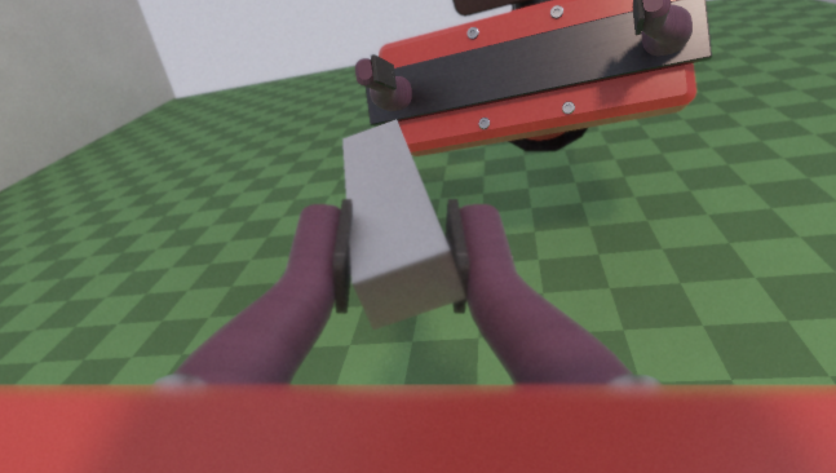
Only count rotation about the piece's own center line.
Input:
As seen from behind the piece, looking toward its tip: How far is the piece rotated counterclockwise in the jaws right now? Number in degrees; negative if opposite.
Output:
19

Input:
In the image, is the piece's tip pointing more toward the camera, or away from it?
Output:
away

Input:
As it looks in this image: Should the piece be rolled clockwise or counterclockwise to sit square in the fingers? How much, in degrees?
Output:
clockwise, 19°

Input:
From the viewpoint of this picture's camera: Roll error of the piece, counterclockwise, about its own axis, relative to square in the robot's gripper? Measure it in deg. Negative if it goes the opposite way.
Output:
19
